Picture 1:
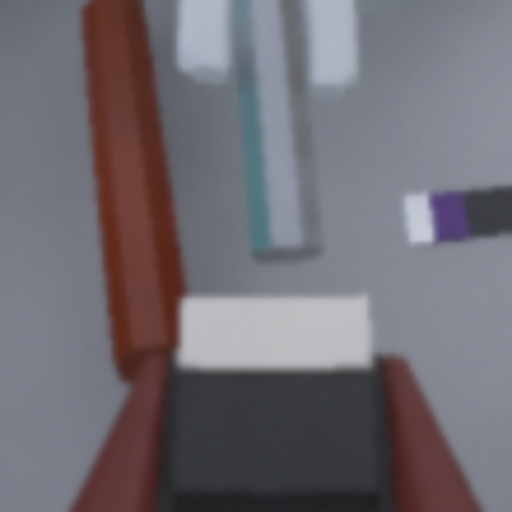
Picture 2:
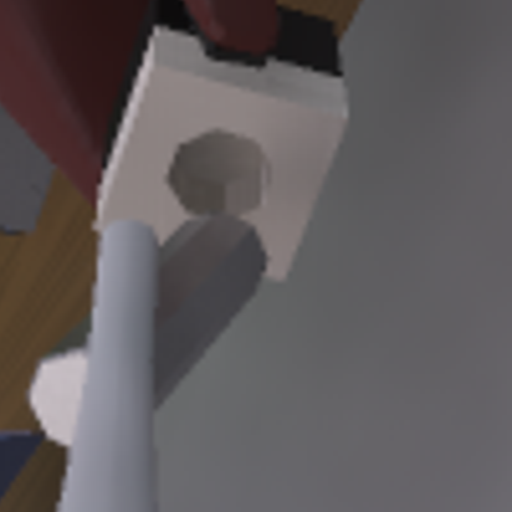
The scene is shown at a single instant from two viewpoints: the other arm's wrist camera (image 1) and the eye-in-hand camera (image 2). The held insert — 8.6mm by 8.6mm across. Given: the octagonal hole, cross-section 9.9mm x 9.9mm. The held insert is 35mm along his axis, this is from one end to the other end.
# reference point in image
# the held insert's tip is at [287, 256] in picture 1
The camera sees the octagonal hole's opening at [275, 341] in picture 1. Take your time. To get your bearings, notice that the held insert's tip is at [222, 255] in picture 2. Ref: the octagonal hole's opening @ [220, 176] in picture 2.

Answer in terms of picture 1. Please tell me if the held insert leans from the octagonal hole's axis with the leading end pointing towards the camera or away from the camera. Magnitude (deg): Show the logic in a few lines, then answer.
Leading end at [287, 256]
30 mm back along its center line: [266, 30]
If it were straight, that would be at [285, 72]
The difference has a component of 53.0 px towards the camera
At about 5.04 px/mm, that's 53.0 / 5.04 = 10.5 mm
Its back end leans asin(10.5 / 30) = 20° that way, so its leading end points away from the camera
Answer: Away, 20°
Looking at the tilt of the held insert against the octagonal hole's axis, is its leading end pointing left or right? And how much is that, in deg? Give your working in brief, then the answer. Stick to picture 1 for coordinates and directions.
Leading end at [287, 256]
30 mm back along its center line: [266, 30]
If it were straight, that would be at [285, 72]
The difference has a component of 18.4 px left
At about 7.5 px/mm, that's 18.4 / 7.5 = 2.5 mm
Its back end leans asin(2.5 / 30) = 5° that way, so its leading end points right
Answer: Right, 5°
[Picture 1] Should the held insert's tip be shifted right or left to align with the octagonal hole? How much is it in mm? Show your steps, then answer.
Leading end at [287, 256], octagonal hole at [275, 341]
Gap along the axis ≈ 12.2 mm
Pushed straight in, it lands at [288, 343]
Its miss has a component of 13.2 px right
Scale that way ≈ 8.78 px/mm
Offset = 13.2 / 8.78 = 1.5 mm
Answer: Left, 1.5 mm
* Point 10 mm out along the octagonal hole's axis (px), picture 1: [275, 268]
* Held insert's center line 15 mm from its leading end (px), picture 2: [168, 312]
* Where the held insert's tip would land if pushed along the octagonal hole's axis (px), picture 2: [221, 190]
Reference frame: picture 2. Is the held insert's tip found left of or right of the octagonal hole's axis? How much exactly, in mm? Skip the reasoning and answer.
Right, 0.1 mm
